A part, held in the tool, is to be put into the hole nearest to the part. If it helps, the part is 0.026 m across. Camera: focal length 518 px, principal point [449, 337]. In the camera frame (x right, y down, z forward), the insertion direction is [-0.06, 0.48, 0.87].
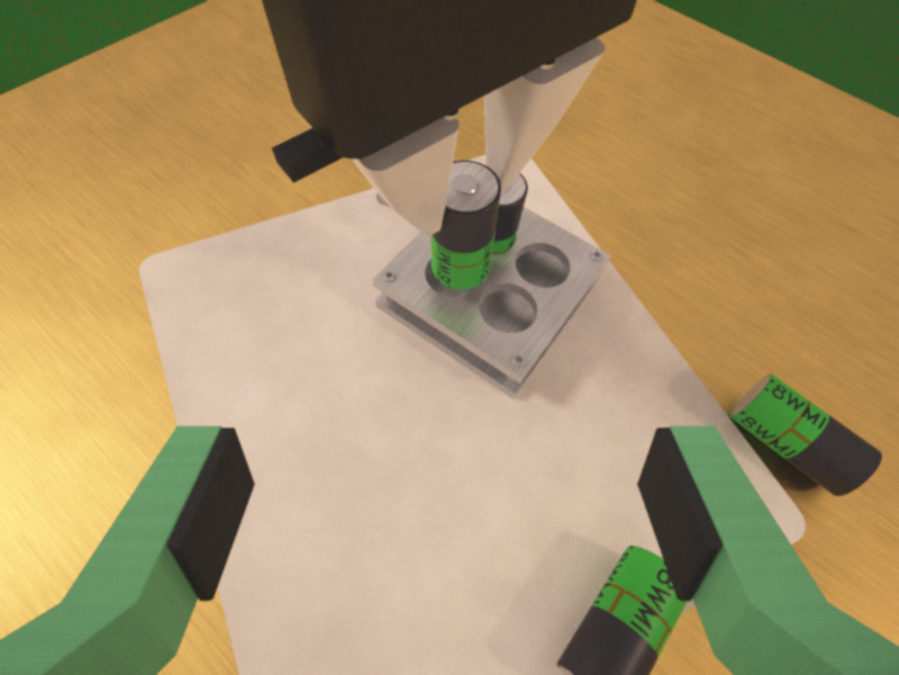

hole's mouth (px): [453, 273]
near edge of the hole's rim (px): [450, 296]
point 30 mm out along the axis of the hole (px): [458, 230]
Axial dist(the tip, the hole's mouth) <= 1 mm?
no
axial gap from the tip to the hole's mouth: 11 mm
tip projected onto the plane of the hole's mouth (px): [459, 280]
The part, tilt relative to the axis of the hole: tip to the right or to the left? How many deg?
2° right
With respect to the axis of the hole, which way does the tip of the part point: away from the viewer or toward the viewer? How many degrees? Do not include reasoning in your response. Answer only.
2° away
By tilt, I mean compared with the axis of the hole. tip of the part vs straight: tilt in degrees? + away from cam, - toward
+2°
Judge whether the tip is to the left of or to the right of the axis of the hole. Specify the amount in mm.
3 mm right
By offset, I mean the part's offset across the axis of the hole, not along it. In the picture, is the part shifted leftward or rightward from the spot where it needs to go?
It's shifted rightward.
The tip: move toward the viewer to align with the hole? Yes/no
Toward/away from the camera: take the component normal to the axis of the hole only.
no
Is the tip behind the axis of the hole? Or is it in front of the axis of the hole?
in front
